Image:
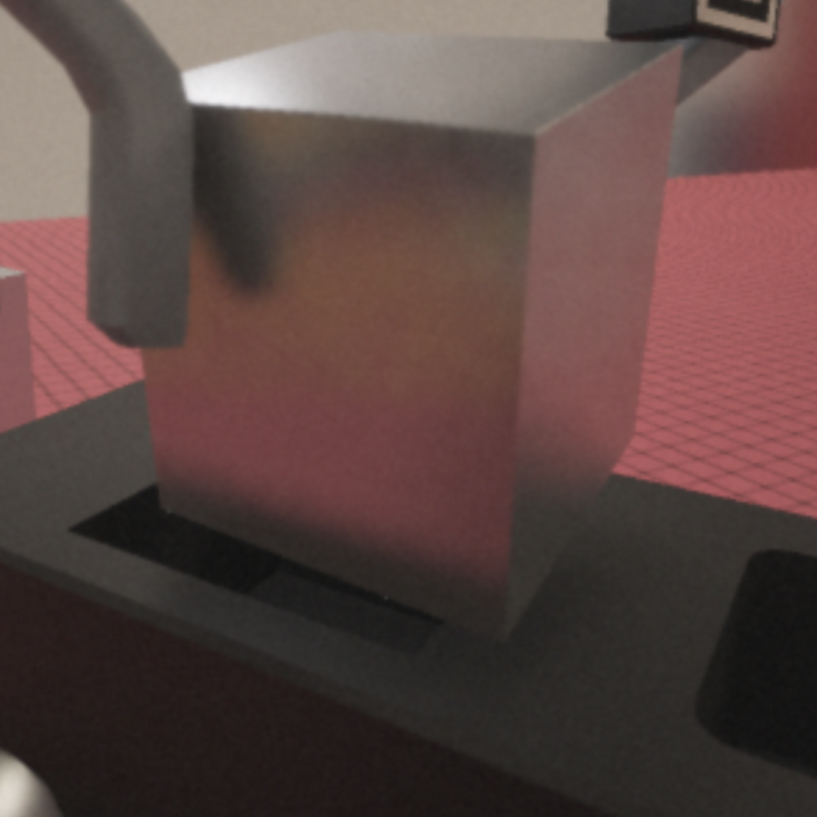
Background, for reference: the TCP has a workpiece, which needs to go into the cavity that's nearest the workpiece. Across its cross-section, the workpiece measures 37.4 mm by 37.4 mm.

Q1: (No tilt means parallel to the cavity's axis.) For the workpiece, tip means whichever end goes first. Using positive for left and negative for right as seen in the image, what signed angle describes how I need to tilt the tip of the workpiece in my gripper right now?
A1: 2°

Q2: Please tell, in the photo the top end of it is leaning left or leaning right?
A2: left

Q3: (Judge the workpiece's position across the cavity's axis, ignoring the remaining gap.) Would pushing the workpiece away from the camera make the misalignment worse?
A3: No

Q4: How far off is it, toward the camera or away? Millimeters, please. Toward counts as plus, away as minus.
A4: +5 mm

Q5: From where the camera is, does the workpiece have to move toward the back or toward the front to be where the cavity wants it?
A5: back

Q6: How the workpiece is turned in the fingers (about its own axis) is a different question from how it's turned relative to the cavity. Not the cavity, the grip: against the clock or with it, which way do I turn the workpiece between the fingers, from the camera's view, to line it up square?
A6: with

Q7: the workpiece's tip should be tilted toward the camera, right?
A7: yes

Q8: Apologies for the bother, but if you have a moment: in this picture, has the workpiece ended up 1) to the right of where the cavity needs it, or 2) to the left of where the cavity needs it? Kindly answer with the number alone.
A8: 1

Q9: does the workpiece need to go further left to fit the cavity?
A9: yes
